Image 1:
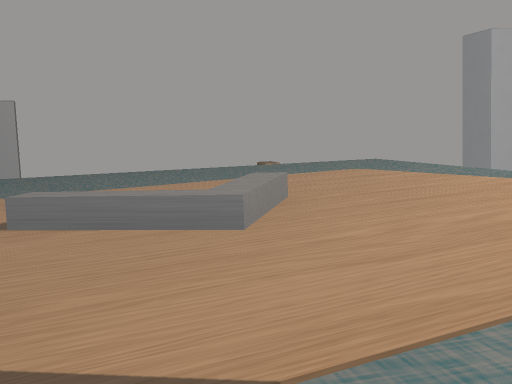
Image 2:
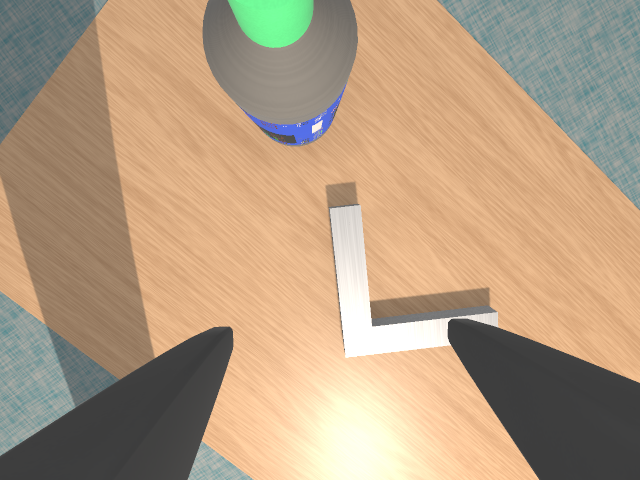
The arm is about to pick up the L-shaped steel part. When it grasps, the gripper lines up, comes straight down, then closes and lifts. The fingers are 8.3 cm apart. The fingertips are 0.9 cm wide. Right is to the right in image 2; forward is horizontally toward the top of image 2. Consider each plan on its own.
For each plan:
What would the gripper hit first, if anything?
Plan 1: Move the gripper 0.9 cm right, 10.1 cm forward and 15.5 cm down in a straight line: The bottle
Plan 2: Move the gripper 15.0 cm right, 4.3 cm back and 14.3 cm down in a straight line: Nothing
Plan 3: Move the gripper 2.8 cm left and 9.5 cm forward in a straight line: Nothing
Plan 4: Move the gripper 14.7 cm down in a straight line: Nothing
